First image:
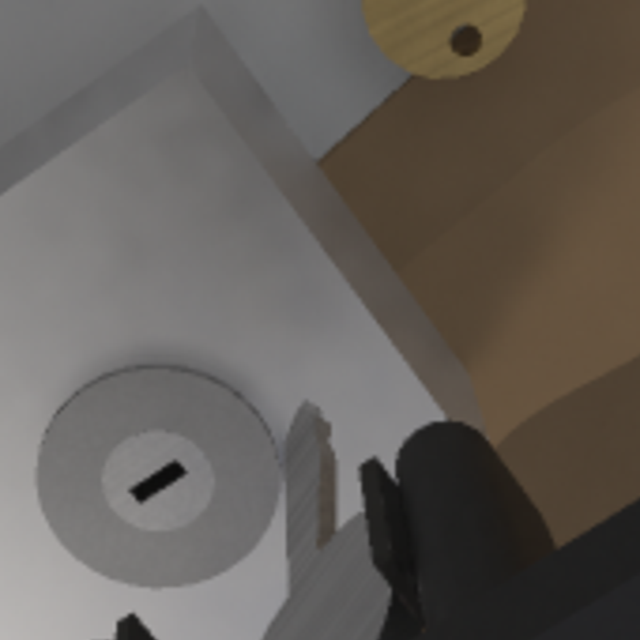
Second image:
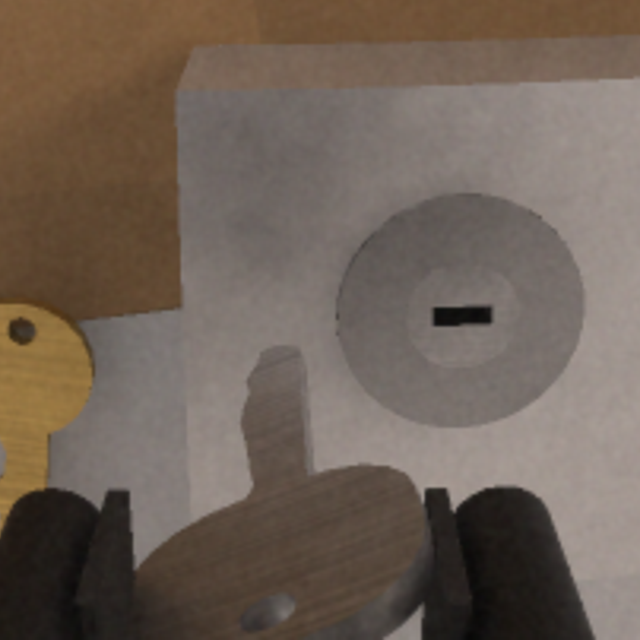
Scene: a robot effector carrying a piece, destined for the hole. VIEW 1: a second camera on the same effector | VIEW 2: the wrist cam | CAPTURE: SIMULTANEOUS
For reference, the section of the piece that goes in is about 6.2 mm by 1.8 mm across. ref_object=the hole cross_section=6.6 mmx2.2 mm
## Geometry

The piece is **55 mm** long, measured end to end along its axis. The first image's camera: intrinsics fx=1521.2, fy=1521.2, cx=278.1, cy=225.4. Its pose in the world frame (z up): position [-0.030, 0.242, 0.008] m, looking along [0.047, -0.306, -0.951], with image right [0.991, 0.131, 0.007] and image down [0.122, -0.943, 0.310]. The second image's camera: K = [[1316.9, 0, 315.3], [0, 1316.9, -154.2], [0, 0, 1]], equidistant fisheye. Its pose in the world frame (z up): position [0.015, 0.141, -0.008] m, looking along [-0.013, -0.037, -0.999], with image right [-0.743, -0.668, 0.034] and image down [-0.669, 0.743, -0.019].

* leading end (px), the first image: (307, 410)
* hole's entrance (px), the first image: (158, 481)
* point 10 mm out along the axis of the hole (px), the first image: (151, 526)
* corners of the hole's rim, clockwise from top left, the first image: (128, 489), (176, 458), (188, 473), (140, 504)
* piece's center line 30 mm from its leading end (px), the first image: (317, 564)
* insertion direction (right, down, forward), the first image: [-0.01, -0.31, 0.95]
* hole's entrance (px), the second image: (462, 315)
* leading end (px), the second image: (273, 355)
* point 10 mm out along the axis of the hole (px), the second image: (477, 348)
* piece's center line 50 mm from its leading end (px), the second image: (276, 621)
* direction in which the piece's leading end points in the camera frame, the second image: [-0.03, 0.02, 1.00]
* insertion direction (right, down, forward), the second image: [-0.03, 0.02, 1.00]
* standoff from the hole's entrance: 8.2 mm
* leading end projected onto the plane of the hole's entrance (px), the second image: (272, 328)
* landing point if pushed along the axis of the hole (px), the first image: (305, 378)
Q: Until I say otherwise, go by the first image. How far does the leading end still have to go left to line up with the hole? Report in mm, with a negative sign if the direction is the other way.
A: 15.4
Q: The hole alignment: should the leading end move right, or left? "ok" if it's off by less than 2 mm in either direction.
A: left
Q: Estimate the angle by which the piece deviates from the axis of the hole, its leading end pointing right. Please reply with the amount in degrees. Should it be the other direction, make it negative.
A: 0
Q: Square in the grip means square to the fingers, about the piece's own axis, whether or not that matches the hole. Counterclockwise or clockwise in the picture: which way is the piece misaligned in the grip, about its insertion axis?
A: counterclockwise
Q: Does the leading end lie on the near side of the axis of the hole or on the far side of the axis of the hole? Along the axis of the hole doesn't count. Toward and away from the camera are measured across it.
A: near side
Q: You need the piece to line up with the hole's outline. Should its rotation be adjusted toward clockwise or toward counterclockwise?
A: It should be adjusted toward clockwise.
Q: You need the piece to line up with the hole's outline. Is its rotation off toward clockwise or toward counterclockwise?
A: It's off toward counterclockwise.
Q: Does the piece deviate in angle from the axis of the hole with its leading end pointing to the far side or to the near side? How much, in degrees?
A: 0 degrees
